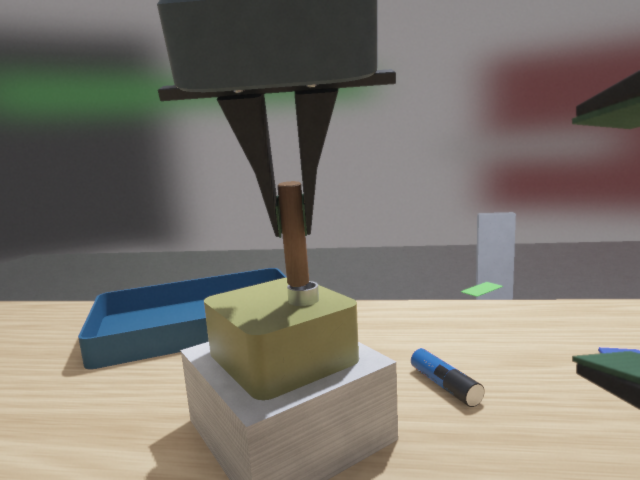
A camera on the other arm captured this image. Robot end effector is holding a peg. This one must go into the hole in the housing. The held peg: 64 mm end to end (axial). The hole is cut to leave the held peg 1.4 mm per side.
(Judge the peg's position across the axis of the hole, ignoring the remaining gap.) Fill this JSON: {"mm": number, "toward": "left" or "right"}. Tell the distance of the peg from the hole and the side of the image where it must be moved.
{"mm": 2.6, "toward": "right"}
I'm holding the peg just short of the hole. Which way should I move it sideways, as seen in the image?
Right.
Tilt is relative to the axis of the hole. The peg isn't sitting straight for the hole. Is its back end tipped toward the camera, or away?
Toward
